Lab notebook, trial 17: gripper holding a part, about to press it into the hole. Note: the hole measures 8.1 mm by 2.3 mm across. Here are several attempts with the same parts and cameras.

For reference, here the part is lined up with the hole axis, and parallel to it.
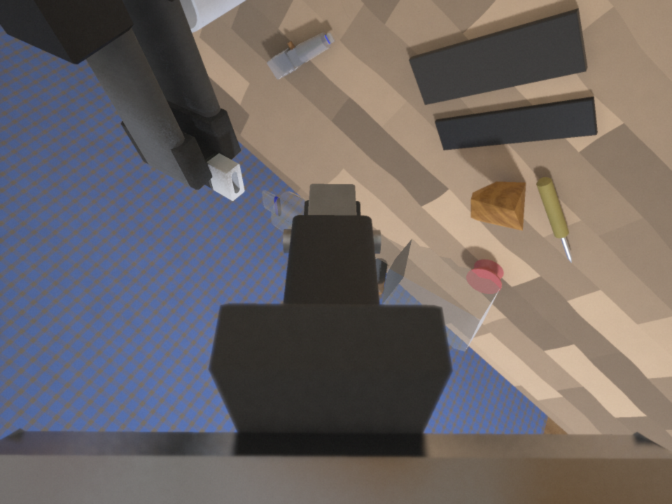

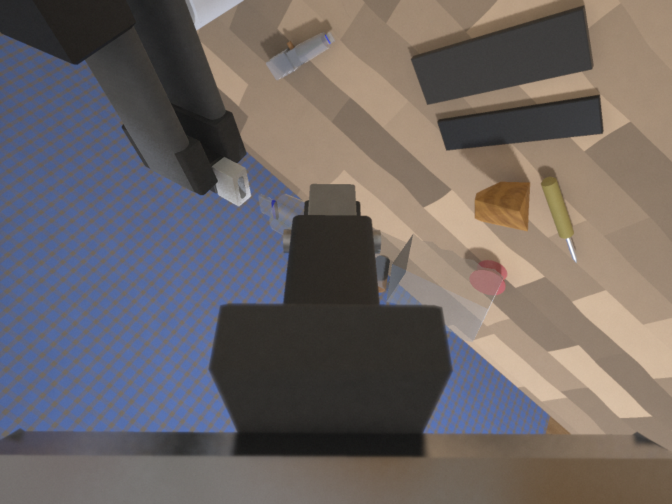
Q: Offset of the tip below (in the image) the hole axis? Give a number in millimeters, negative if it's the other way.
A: 1.3
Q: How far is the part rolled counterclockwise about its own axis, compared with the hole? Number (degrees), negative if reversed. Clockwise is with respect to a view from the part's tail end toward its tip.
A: 0

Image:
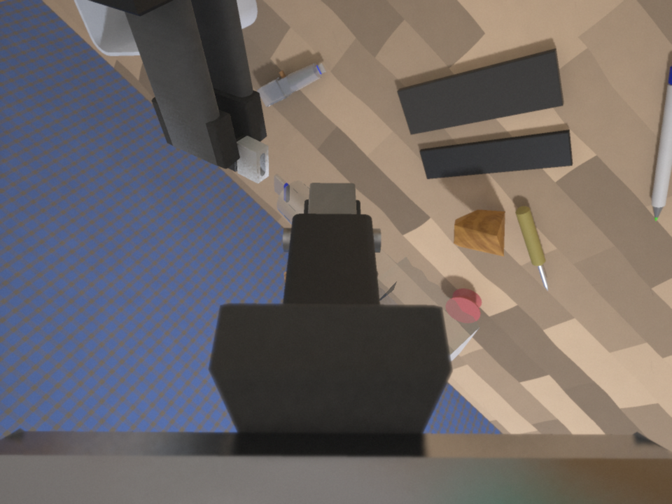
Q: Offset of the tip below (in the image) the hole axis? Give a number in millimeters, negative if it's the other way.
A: 2.9
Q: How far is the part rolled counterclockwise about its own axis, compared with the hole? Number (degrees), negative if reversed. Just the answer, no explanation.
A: 7

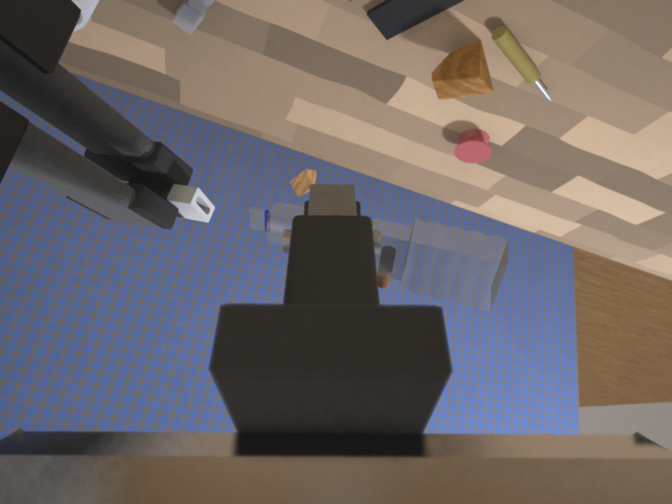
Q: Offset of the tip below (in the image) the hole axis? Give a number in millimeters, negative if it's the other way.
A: 0.9
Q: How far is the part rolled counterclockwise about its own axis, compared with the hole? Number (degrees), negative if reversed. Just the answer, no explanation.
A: -31

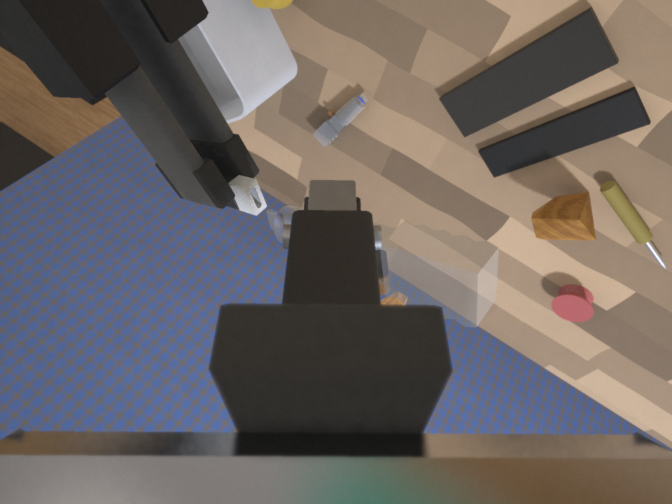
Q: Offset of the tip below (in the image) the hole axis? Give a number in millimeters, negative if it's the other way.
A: 5.3
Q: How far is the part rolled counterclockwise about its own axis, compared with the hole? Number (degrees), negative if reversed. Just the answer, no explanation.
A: -7

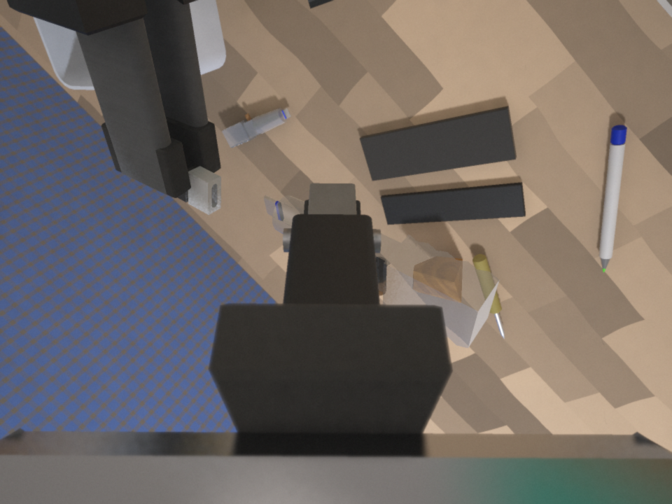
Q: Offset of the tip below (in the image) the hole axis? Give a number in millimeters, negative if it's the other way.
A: -4.8
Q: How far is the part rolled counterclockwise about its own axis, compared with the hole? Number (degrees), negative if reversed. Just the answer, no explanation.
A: 14

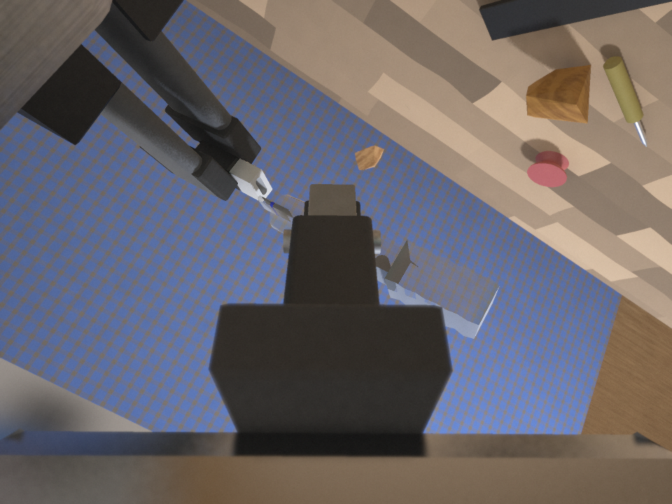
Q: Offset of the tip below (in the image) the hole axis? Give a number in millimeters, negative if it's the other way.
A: 4.0
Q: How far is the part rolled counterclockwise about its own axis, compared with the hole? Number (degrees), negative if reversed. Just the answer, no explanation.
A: 3

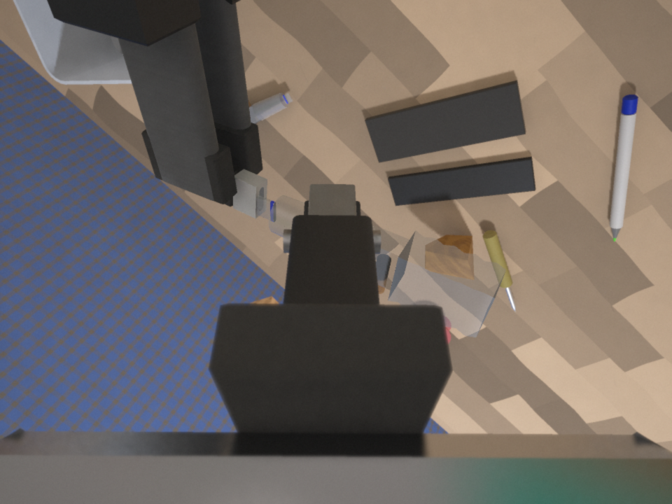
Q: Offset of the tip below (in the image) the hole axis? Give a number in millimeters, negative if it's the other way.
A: 1.9
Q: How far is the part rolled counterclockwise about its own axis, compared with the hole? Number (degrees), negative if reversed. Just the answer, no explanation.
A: 4
